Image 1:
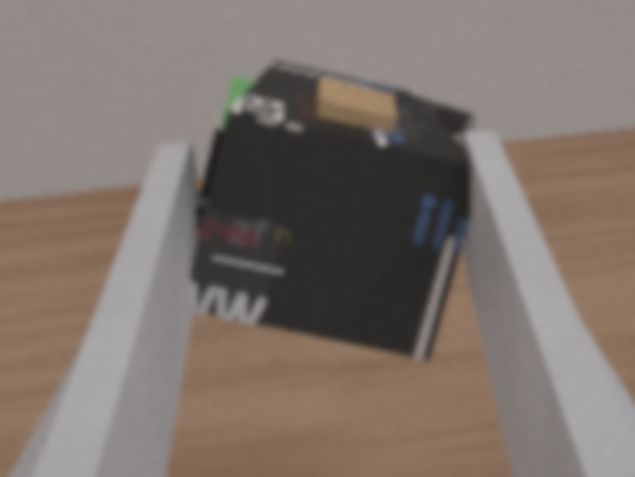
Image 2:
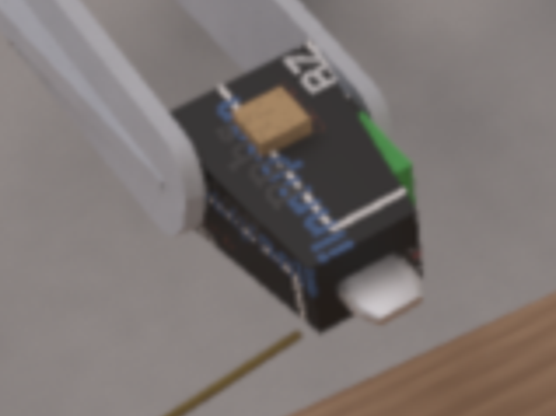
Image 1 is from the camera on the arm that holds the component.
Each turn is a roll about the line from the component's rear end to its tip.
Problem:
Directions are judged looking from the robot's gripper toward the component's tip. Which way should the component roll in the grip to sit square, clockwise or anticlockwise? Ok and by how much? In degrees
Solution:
Anticlockwise, 15.7°
